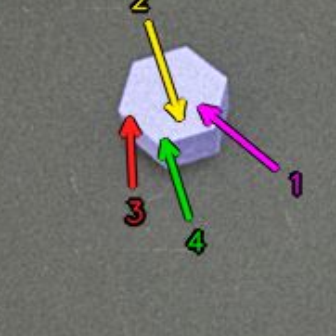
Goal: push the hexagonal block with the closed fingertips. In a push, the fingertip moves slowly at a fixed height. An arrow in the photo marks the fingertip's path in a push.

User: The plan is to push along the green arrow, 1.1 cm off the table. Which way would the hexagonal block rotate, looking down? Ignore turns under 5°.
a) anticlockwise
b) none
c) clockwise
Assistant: c
